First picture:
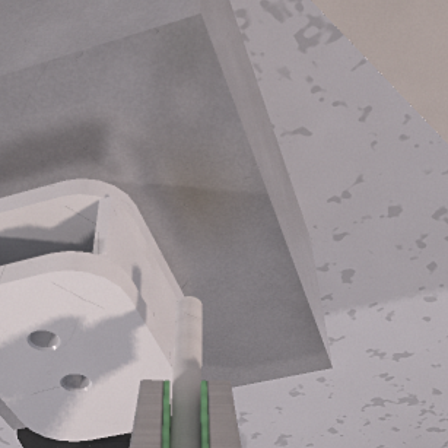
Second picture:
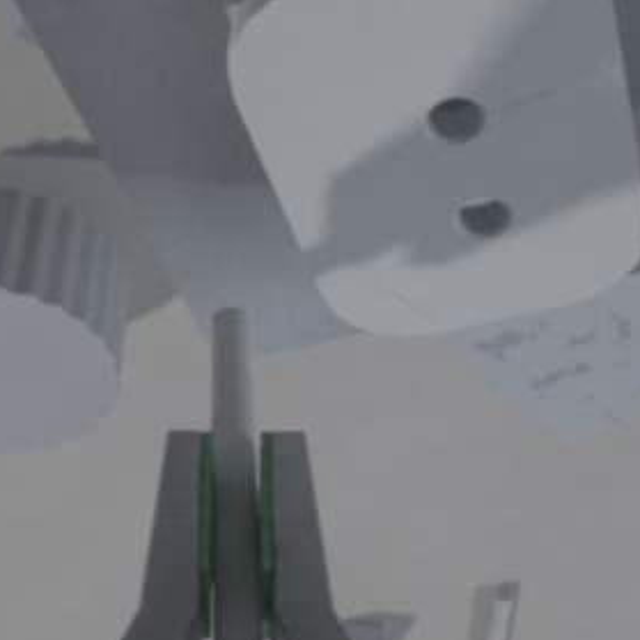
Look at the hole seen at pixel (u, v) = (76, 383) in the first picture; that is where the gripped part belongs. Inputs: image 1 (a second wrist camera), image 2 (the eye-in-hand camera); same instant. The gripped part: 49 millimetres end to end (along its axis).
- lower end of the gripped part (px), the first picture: [188, 305]
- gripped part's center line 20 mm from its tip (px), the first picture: [186, 387]
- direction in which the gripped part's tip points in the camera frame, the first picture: [0.03, -0.62, 0.78]
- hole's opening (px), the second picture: [454, 121]
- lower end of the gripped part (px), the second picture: [230, 319]
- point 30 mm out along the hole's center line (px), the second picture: [498, 320]
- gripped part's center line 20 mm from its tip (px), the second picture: [233, 453]
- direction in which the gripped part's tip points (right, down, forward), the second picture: [-0.02, -0.68, 0.73]
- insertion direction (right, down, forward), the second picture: [0.01, -0.65, 0.76]
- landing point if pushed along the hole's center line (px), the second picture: [230, 302]
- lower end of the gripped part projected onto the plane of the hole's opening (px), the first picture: [188, 293]

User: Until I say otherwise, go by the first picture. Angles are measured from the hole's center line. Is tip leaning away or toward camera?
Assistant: away

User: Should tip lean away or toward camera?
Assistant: toward

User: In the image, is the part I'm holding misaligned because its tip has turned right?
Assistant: Yes

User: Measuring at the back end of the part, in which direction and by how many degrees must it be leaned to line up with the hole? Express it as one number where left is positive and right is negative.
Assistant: -1.5°

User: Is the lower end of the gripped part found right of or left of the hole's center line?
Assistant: right

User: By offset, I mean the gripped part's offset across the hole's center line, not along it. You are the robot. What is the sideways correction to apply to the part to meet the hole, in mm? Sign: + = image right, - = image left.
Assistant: -23.3 mm

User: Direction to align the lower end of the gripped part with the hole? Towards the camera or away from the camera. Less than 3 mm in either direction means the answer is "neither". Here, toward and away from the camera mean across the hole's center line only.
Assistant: away

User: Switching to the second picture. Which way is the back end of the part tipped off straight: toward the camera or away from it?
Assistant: The back end is tipped away from the camera.

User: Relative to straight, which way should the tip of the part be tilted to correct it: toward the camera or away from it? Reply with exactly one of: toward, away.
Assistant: away
